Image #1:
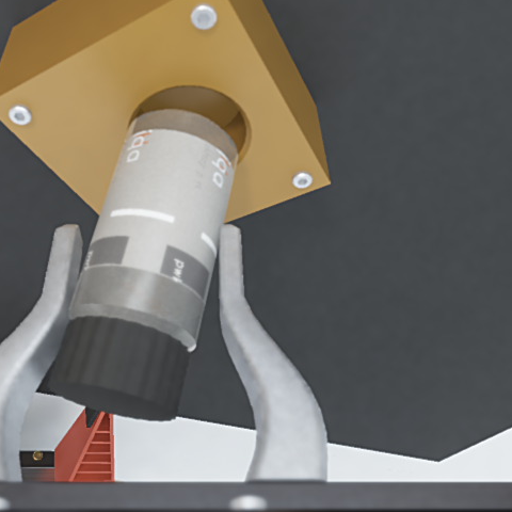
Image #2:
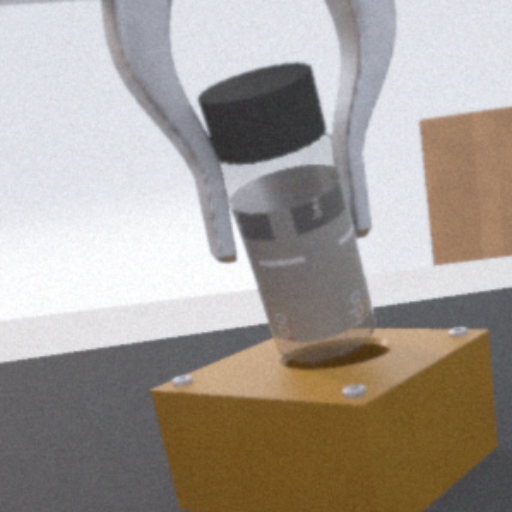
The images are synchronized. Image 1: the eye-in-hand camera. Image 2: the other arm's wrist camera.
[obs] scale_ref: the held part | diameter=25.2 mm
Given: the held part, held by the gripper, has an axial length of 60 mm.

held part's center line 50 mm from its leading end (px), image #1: (126, 351)

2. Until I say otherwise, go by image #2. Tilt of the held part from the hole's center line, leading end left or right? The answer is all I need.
right
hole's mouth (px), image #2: (336, 352)
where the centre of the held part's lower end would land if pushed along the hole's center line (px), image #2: (329, 352)
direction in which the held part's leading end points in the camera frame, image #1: [0.21, -0.88, 0.44]

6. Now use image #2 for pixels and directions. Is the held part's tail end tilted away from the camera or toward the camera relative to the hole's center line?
toward

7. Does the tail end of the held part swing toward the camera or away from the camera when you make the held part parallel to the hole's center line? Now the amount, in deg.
away, 15.6°
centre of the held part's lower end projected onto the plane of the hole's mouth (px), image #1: (184, 132)
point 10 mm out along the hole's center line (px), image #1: (189, 167)
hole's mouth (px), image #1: (189, 137)

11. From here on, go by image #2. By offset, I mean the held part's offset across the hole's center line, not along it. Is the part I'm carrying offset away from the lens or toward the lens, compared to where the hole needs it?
It's offset away from the lens.

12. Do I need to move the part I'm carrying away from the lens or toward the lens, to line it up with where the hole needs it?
I need to move it toward the lens.
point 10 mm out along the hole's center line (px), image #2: (330, 312)
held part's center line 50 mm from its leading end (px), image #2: (268, 132)
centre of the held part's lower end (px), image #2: (328, 340)
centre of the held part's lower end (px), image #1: (184, 141)
